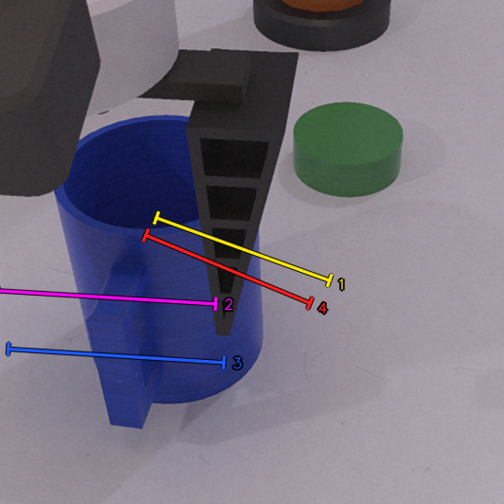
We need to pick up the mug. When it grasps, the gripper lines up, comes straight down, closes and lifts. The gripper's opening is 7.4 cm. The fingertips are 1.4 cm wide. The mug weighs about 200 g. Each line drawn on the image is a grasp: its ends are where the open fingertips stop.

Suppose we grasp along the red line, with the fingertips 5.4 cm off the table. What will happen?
It's held firmly, and lifts cleanly.
